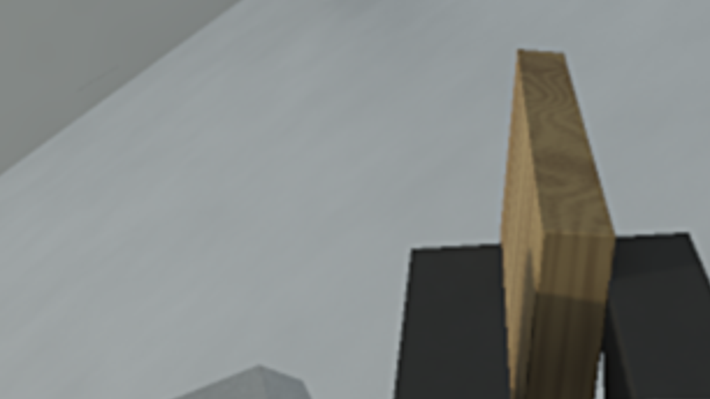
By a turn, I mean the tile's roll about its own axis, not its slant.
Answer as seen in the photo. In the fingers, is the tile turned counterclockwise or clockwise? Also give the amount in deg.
8 degrees clockwise
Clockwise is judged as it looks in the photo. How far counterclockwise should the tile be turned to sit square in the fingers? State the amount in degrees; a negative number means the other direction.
8
